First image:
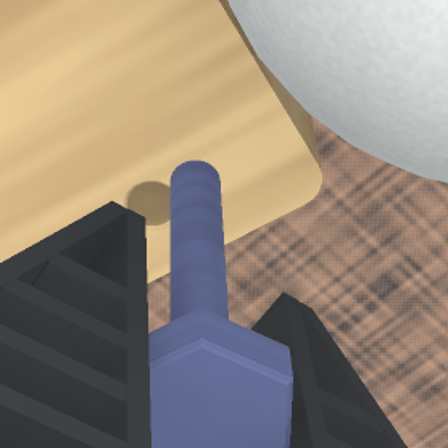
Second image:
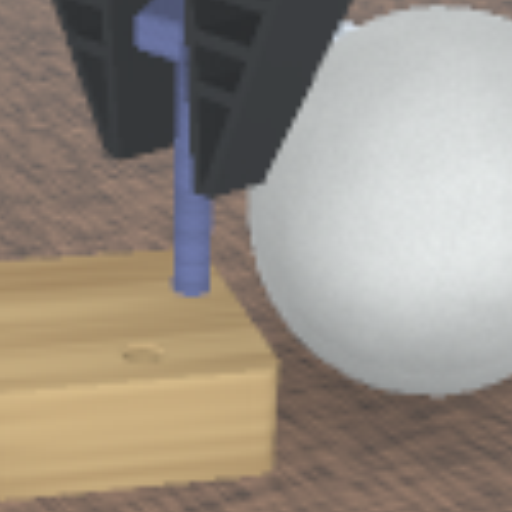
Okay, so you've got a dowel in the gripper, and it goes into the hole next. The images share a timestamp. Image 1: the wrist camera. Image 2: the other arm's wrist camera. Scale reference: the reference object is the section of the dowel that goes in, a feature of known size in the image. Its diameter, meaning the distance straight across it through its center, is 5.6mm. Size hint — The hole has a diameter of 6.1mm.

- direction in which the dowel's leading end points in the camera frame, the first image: [-0.01, -0.60, 0.80]
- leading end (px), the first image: [195, 182]
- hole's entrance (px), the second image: [143, 354]
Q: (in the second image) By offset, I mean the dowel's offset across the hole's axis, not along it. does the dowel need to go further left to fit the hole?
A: yes
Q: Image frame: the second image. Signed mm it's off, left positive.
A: -7 mm
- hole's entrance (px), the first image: [152, 205]
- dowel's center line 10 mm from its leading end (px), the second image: [192, 224]
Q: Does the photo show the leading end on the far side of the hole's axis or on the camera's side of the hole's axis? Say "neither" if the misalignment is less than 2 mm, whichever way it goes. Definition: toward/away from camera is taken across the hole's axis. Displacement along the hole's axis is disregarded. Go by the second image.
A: far side
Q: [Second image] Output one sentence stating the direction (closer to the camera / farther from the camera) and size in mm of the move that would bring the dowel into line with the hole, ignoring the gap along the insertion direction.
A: Move it 6 mm closer to the camera.
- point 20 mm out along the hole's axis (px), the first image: [150, 303]
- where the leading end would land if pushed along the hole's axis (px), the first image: [194, 147]
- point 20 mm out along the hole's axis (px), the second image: [144, 224]
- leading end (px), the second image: [191, 289]
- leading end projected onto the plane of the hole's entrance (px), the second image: [189, 339]
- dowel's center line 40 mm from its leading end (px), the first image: [202, 419]
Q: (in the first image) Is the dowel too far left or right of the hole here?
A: right
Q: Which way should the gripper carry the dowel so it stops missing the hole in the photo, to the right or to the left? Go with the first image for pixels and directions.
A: It should carry it to the left.
